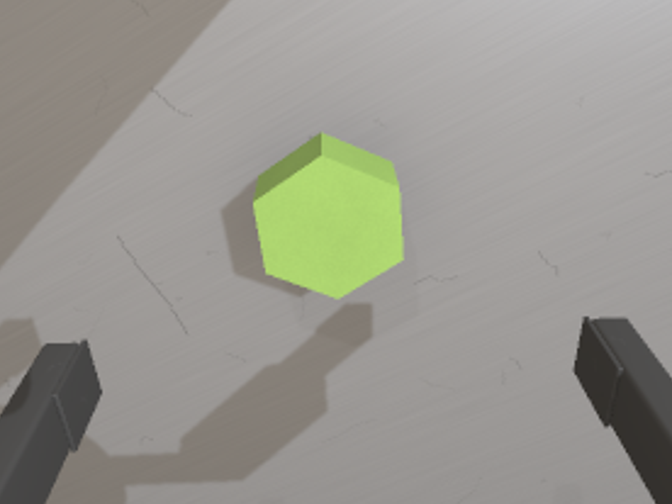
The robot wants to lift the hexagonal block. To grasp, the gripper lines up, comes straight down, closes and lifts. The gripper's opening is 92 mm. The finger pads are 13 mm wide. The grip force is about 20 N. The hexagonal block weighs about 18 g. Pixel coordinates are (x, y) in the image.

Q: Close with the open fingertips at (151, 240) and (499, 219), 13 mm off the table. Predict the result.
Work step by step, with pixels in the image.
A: Way in: clear.
The fingers overlap it by 3 mm from their tips.
Width at the pads: 36 mm
Once gripped, the pads press on it head-on.
Weight: about 18 g
Center of mass: (329, 216), 1 mm horizontally from the middle of where it's gripped
The pads can hold that.
Answer: It's held firmly, and lifts cleanly.
